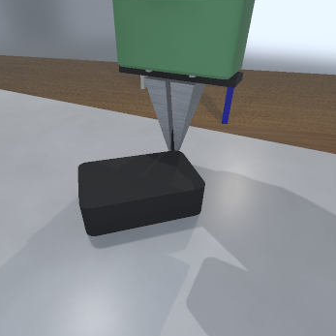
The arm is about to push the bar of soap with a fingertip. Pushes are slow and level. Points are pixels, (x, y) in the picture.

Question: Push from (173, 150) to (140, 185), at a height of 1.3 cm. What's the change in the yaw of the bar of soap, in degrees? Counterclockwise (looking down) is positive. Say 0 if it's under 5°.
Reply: -23
